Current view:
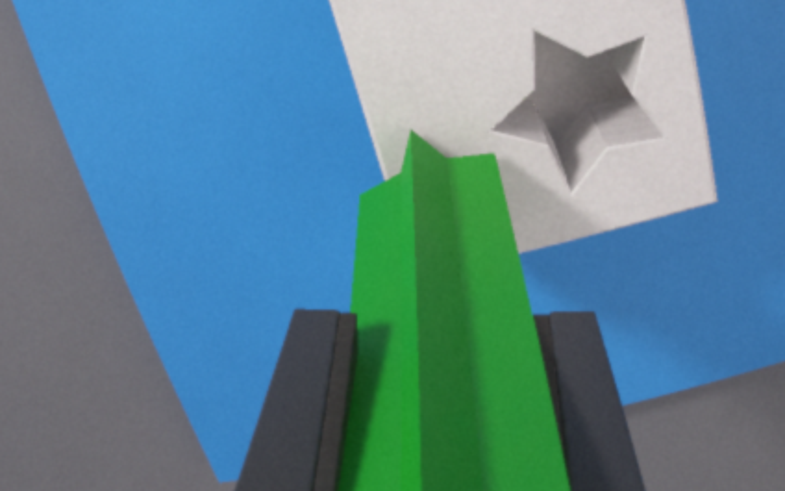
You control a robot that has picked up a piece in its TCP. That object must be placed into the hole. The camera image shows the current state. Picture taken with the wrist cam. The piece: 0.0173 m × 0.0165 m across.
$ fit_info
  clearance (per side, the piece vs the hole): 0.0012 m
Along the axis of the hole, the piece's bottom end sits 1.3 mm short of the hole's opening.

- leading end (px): (433, 193)
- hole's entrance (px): (582, 107)
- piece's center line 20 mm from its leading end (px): (440, 277)
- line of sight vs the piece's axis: 26°
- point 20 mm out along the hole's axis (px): (614, 178)
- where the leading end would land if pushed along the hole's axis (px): (433, 189)
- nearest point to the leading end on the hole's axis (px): (584, 111)
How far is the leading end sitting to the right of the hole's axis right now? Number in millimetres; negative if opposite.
-20
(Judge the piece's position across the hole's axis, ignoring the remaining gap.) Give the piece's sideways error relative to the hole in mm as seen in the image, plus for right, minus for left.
-20 mm
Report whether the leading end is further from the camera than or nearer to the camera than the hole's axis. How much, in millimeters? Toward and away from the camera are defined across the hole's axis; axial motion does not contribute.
6 mm further
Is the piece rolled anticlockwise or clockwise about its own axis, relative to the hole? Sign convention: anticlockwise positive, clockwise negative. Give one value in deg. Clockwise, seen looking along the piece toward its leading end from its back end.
-15
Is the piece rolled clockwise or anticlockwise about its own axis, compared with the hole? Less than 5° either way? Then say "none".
clockwise
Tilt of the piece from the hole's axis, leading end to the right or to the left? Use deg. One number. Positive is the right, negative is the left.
-1
